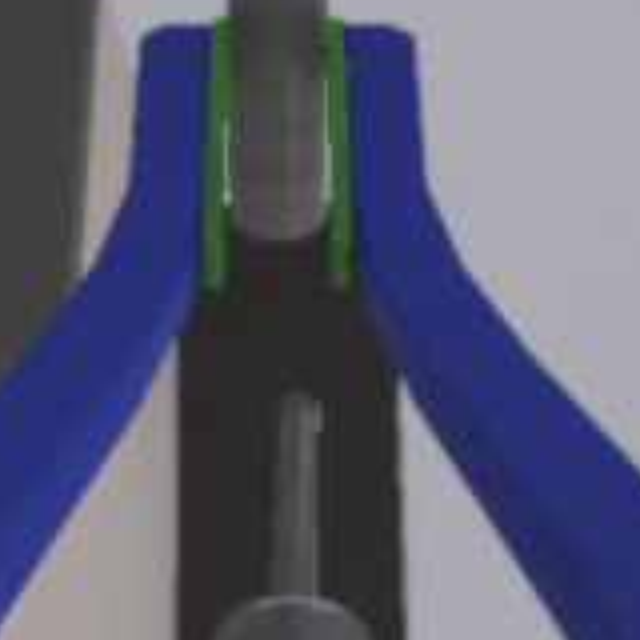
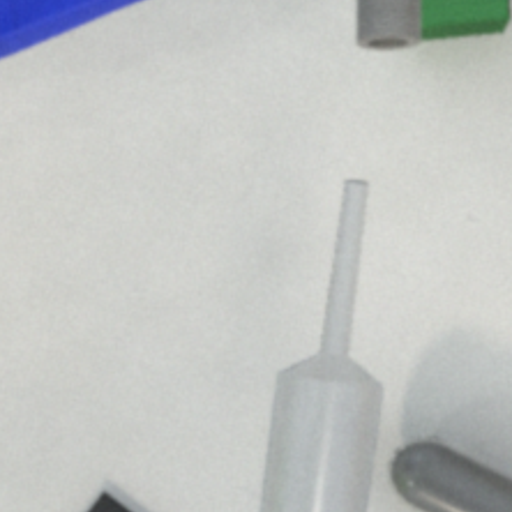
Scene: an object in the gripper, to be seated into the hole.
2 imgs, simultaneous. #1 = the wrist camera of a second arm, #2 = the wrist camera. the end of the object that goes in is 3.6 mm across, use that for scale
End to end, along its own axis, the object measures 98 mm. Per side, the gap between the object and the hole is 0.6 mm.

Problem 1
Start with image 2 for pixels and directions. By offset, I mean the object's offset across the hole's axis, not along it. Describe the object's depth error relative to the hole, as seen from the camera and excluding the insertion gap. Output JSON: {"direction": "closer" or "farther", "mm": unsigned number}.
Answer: {"direction": "closer", "mm": 2.0}
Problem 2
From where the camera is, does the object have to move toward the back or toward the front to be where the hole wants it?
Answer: back
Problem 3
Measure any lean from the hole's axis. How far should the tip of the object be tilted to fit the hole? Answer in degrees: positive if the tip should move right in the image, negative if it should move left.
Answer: -7°
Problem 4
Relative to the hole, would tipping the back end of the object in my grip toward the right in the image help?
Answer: Yes
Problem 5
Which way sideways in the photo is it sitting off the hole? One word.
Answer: left
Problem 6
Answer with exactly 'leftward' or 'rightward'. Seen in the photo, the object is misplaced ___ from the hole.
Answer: leftward
